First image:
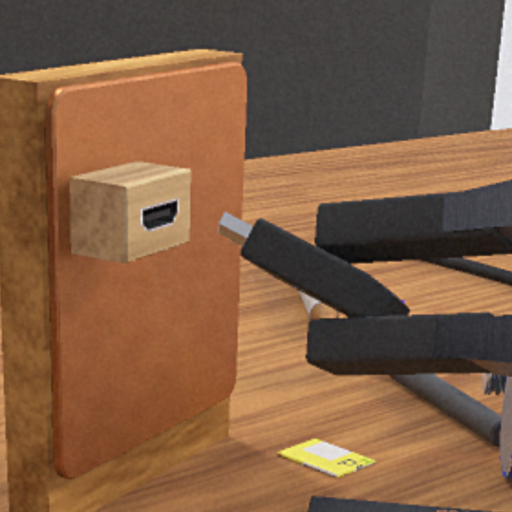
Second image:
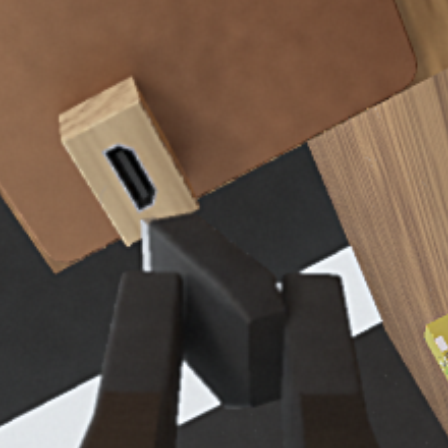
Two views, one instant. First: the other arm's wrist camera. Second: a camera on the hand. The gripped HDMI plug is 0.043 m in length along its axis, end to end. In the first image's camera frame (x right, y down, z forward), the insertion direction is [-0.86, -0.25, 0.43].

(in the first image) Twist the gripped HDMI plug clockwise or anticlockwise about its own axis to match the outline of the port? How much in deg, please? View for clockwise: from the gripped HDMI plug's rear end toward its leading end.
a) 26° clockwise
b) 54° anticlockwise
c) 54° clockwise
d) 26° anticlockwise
d

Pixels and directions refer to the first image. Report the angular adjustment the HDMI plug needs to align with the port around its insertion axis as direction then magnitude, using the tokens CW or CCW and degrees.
CCW 26

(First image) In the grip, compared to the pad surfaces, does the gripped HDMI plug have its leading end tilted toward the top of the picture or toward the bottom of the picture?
up

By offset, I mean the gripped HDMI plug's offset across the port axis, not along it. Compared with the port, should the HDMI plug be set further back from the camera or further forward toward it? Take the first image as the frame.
Further back

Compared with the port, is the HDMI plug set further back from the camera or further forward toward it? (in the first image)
Further forward

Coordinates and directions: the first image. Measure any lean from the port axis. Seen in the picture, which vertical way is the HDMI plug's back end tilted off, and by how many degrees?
Down, 16°

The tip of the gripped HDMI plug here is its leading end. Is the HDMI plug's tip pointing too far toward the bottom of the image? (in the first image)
No

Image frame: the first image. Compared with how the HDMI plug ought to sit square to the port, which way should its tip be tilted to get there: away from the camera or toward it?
Away from the camera

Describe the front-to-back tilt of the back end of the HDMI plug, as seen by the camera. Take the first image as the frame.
Leaning away from the camera
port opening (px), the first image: [159, 215]
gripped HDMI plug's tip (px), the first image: [231, 229]
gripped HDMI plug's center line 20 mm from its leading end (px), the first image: [306, 268]
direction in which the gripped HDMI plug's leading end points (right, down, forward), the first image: [-0.80, -0.50, 0.33]
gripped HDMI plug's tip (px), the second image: [154, 253]
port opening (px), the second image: [133, 176]
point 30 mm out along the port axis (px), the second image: [150, 245]
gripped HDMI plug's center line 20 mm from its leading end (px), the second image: [200, 296]
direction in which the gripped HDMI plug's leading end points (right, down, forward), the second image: [-0.44, -0.34, 0.83]
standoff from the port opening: 22 mm
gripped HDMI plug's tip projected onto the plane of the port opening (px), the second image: [141, 201]
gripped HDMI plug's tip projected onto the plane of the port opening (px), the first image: [146, 214]

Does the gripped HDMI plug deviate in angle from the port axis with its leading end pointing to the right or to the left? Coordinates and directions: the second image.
left
